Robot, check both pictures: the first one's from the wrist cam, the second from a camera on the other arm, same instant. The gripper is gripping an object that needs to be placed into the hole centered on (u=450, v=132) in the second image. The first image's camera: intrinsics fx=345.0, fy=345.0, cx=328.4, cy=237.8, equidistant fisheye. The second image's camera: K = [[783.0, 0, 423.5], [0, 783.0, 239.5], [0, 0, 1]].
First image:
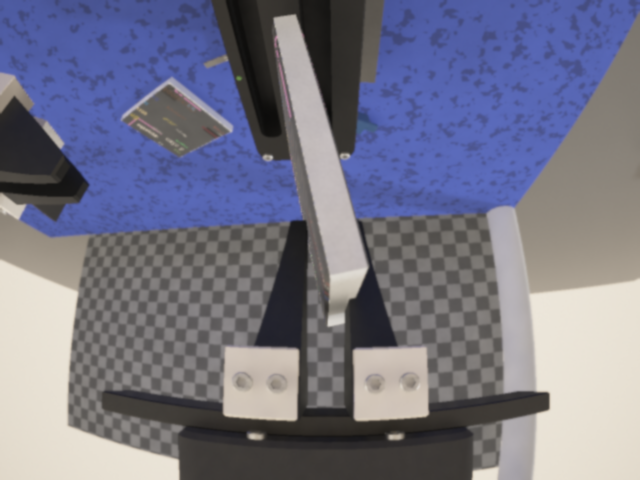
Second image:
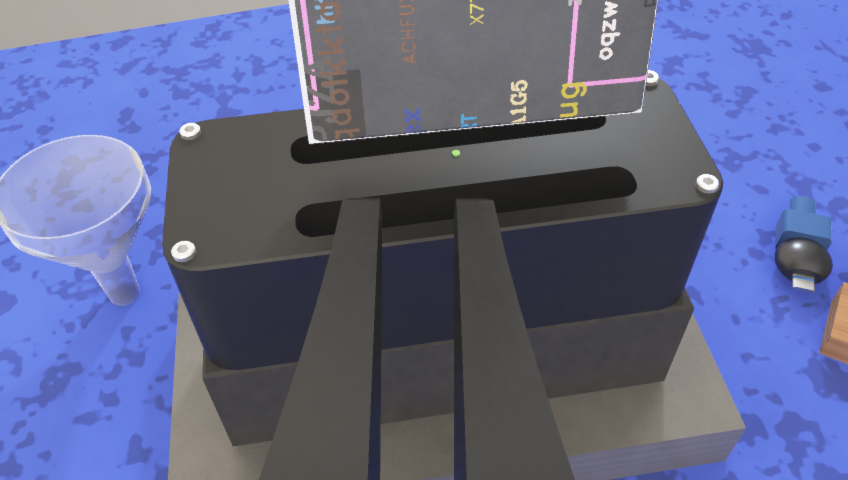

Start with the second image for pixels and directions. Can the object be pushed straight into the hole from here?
Not yet. Swing the object's rear end 12° toward the camera, pivoting on its leading end. Shift the object 6.8 mm left and 8.7 mm away from the camera. Then guide it straight in.
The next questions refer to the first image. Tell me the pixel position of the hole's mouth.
[318, 73]
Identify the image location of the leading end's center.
[293, 102]
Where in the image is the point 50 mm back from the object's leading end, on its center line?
[318, 212]
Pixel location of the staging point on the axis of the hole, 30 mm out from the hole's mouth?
[316, 128]
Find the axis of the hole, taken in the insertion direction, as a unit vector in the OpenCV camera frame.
[0.00, -0.93, 0.37]
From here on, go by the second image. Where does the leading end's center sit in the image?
[477, 120]
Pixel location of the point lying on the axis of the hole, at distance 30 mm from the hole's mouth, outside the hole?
[451, 36]
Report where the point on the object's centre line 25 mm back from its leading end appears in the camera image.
[478, 22]
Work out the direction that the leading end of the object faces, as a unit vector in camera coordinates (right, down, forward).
[0.04, 0.80, 0.60]
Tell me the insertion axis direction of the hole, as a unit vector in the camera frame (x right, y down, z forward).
[0.02, 0.65, 0.76]
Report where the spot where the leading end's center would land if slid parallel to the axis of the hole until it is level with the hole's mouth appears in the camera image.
[476, 156]
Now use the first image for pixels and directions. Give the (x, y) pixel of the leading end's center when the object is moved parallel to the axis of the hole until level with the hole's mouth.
[295, 82]
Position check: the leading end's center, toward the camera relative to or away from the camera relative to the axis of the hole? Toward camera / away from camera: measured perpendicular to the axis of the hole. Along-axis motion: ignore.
away
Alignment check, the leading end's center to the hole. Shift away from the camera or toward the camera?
toward
